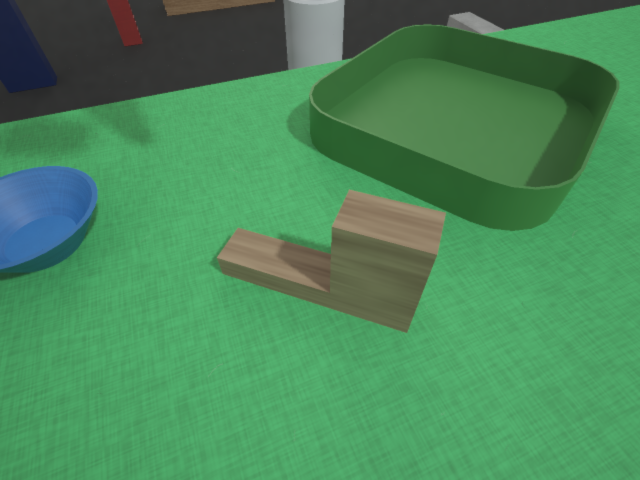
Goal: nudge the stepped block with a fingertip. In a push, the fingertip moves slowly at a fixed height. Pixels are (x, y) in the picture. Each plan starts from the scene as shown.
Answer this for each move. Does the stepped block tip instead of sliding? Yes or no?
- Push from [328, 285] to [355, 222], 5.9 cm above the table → Yes
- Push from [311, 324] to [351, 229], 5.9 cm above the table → Yes
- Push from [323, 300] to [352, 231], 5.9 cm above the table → Yes
